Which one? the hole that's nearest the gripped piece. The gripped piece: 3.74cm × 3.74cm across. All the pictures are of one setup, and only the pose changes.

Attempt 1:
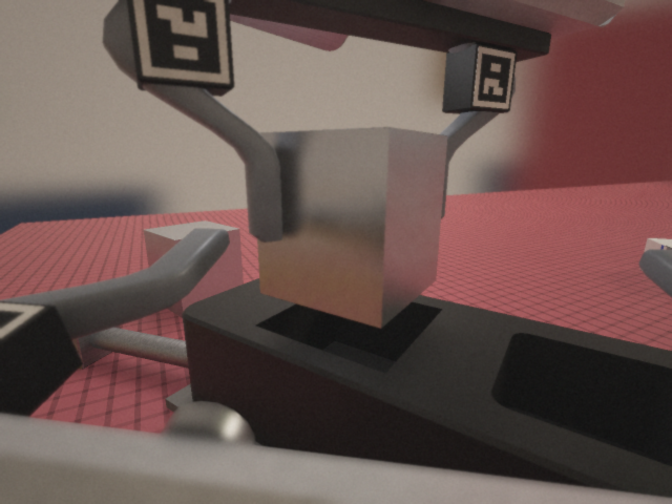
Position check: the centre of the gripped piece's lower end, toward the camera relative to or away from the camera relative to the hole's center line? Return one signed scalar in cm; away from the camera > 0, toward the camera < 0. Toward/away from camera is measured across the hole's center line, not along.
-0.18

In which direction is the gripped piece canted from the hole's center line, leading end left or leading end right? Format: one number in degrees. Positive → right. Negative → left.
0
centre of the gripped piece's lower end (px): (352, 286)

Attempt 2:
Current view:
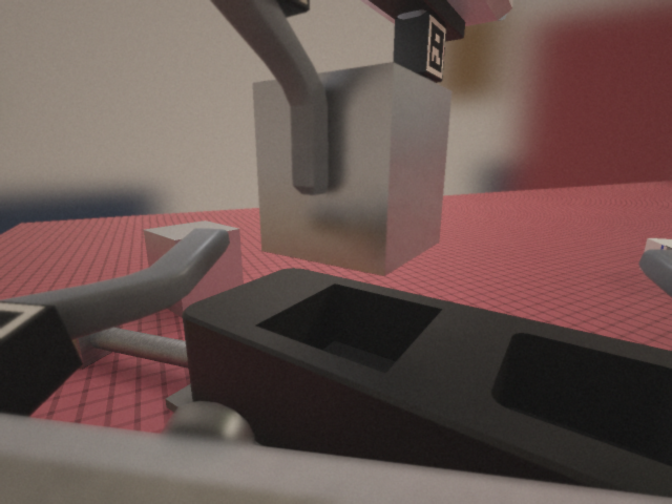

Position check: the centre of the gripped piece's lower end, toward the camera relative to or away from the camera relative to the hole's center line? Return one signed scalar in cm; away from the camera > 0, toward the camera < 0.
0.00

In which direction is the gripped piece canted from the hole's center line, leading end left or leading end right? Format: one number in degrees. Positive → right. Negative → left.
0
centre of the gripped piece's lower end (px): (354, 246)

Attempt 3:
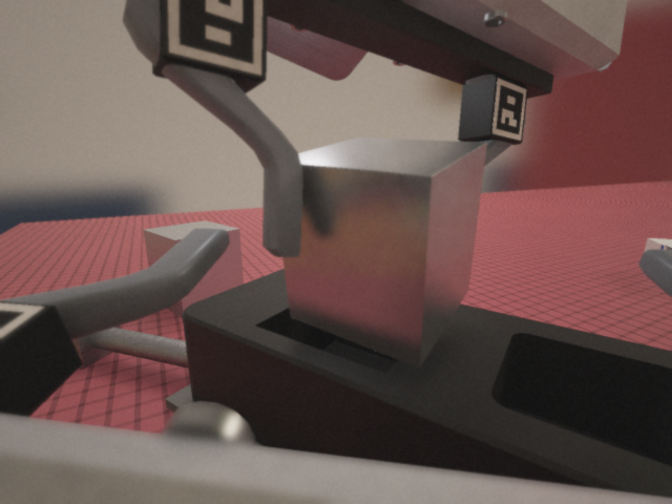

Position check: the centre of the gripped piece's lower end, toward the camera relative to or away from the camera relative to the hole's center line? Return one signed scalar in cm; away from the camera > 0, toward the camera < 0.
-0.46

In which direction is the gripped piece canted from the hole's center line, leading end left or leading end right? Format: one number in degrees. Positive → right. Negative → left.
2
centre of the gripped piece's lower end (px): (383, 303)

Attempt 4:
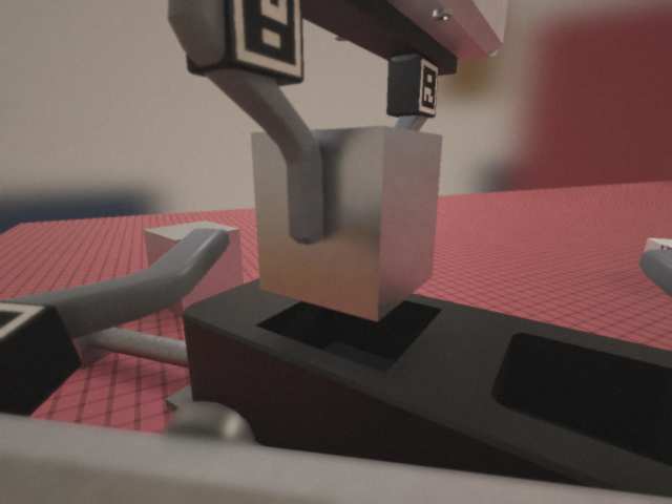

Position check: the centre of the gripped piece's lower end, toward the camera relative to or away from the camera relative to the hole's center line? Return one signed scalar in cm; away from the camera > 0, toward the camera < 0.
0.06

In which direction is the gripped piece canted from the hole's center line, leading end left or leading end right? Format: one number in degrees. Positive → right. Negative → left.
0
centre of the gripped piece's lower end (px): (350, 283)
